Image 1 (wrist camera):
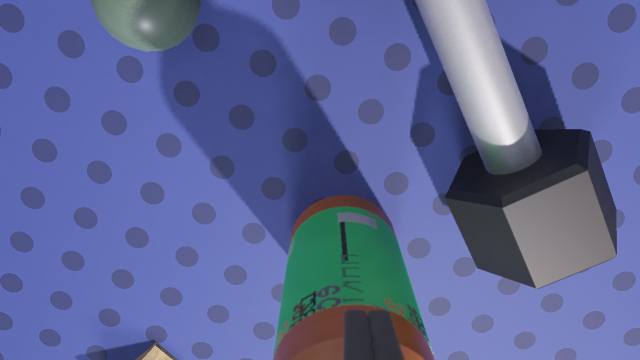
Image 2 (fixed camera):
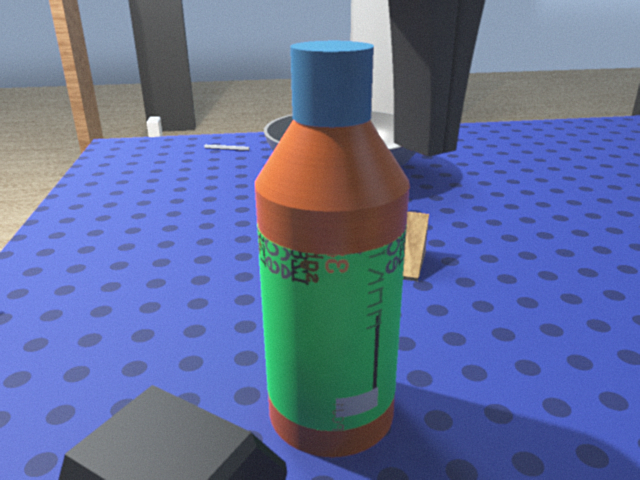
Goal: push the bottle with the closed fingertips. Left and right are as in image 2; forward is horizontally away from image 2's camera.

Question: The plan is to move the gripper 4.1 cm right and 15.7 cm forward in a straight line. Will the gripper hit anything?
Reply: No.
